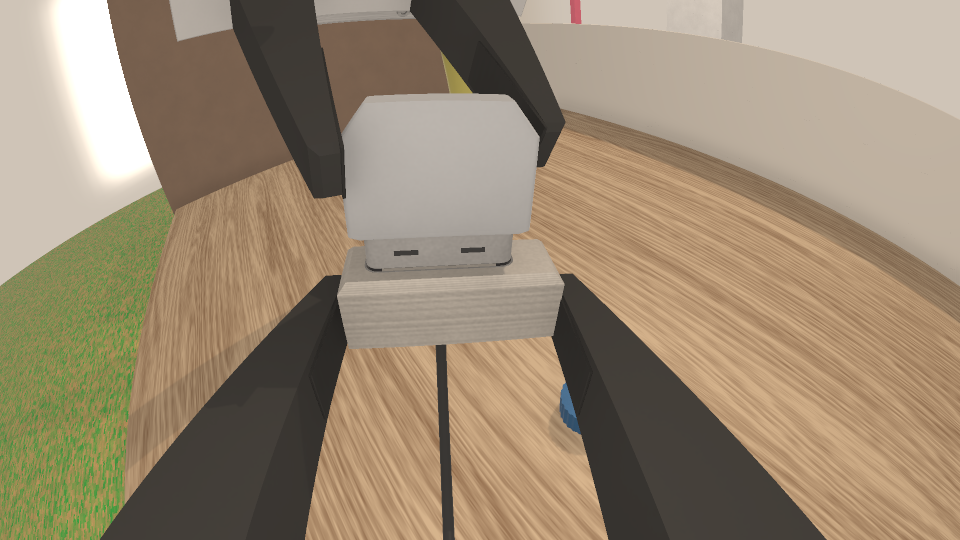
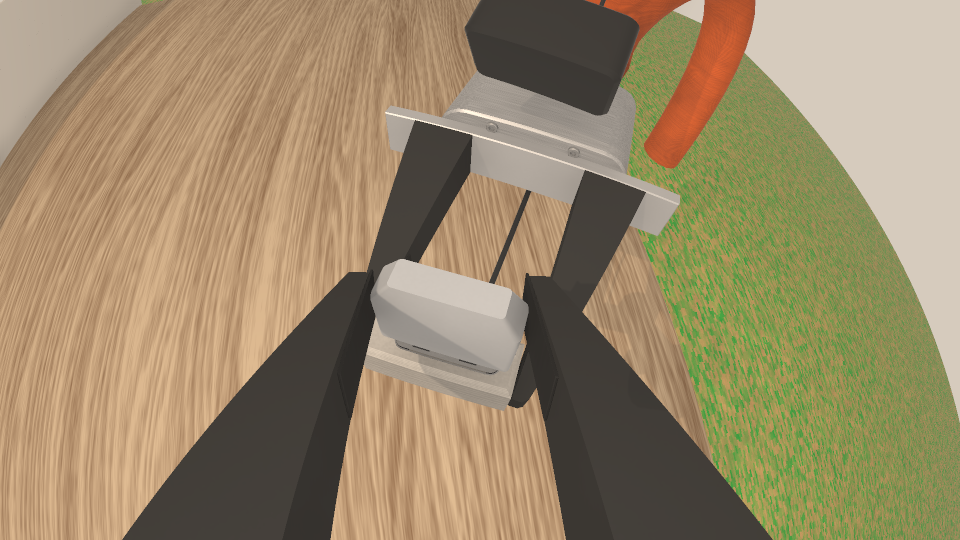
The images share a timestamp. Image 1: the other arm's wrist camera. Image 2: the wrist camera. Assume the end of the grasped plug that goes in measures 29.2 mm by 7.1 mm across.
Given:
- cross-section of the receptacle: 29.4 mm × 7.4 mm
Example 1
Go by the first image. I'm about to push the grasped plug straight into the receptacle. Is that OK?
Yes. It's lined up and straight, so guide it straight in.
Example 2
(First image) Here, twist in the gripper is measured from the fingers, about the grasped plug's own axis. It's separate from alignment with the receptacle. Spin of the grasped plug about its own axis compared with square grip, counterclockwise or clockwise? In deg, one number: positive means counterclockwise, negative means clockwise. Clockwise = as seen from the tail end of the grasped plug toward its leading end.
-17
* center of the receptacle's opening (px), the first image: x=438, y=258
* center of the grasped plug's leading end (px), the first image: x=438, y=256
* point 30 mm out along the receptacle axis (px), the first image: x=438, y=110
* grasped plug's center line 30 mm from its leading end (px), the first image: x=438, y=108
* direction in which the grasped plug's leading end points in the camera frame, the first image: [-0.04, 0.83, 0.56]
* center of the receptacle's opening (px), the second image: x=448, y=349
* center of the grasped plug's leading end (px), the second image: x=448, y=348
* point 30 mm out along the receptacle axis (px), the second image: x=449, y=293
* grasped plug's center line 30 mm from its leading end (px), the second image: x=449, y=292
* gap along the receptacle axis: 0.4 mm
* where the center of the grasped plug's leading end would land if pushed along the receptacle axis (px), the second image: x=448, y=349
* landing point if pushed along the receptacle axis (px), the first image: x=438, y=258
